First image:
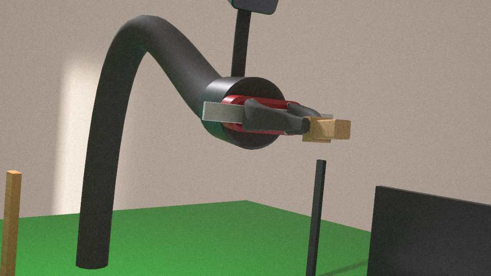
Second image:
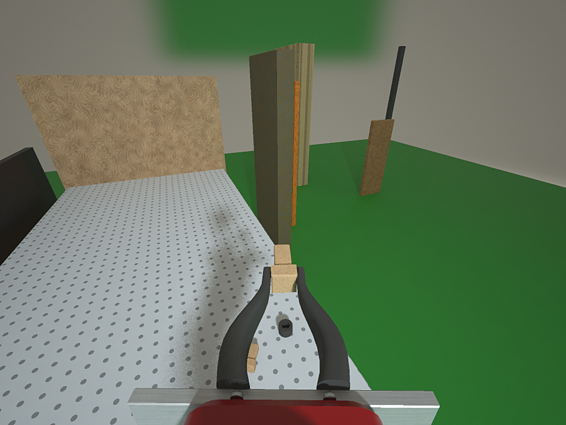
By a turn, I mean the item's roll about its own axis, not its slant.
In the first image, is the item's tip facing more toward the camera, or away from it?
Toward
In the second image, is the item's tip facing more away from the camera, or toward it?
Away
